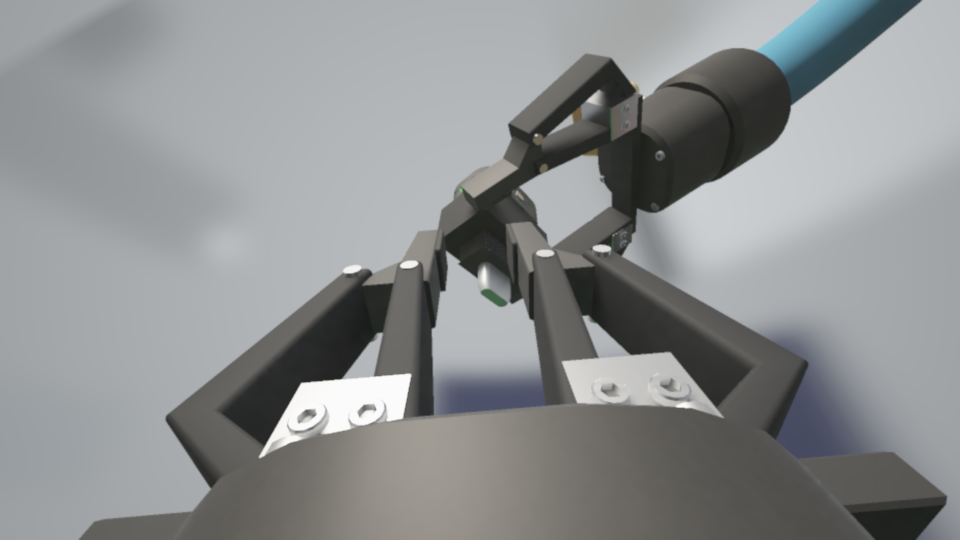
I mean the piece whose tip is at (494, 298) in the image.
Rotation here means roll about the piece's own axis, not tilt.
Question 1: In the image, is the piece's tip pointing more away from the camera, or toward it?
Toward

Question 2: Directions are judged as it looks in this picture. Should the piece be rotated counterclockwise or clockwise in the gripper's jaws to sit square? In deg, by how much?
26.9° clockwise

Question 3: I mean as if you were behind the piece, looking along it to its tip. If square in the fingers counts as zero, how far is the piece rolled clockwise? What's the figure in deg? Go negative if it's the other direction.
26.9

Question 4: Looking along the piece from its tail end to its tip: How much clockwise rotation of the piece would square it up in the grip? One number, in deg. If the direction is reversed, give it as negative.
-26.9

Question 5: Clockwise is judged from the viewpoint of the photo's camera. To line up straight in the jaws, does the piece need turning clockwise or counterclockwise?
Clockwise
